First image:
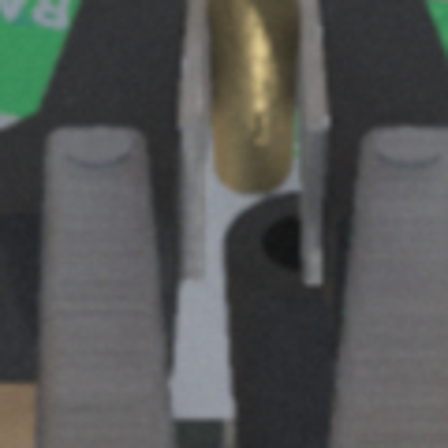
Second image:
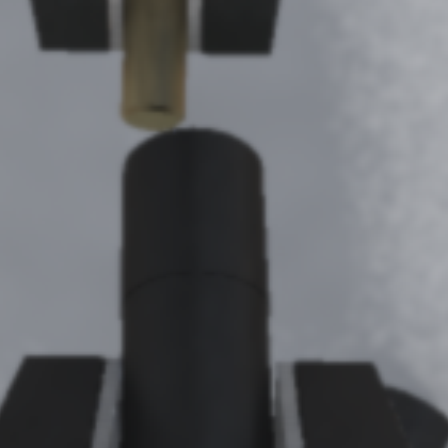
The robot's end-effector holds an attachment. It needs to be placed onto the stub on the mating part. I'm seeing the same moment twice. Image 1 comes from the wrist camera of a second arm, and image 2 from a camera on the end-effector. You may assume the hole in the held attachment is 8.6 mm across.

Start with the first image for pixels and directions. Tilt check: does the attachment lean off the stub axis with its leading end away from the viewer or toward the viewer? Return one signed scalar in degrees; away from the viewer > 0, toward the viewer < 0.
19.2

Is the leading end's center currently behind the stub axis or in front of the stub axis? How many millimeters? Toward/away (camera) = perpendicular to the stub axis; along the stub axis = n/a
in front, 4.0 mm

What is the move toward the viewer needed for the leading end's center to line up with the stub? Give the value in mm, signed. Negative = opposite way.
-4.0
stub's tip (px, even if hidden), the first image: (253, 164)
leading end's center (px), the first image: (304, 241)
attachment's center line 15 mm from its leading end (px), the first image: (307, 352)
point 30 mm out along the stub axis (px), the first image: (253, 308)
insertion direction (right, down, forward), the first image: [0.00, -0.66, -0.75]
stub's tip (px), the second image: (152, 121)
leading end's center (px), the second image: (193, 170)
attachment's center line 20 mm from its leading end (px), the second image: (195, 315)
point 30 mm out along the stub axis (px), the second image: (144, 364)
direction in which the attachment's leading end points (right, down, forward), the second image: [-0.02, -0.84, 0.54]
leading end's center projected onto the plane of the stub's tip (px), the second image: (194, 110)
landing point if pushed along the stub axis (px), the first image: (306, 202)
